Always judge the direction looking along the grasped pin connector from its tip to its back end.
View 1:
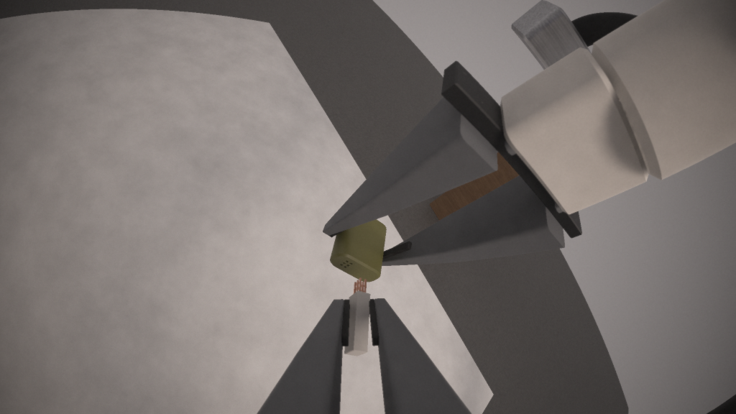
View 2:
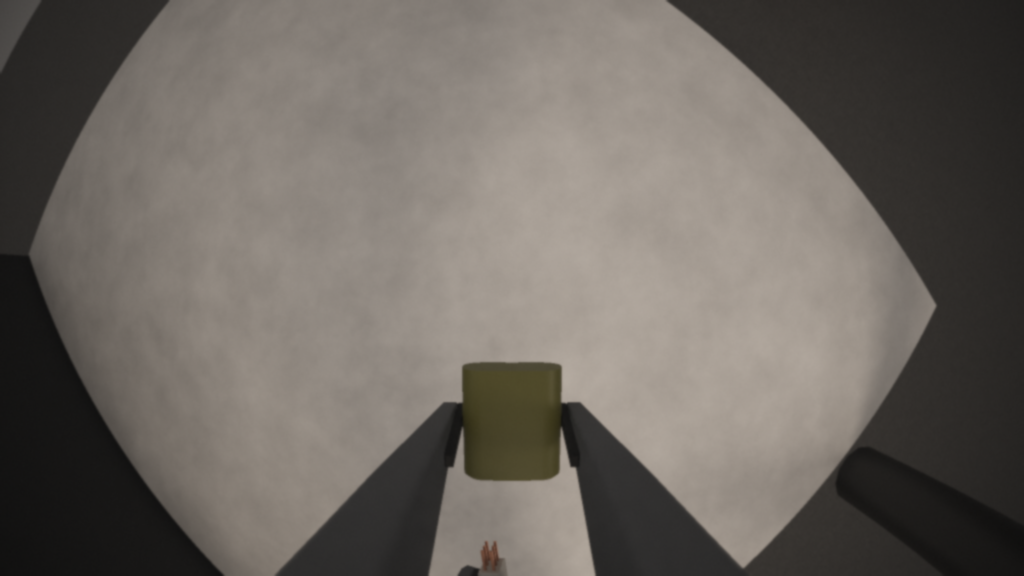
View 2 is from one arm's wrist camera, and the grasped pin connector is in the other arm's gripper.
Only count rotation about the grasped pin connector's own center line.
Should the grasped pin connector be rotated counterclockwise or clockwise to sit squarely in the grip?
clockwise

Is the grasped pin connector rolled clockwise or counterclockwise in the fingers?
counterclockwise

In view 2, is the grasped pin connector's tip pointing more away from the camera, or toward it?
toward
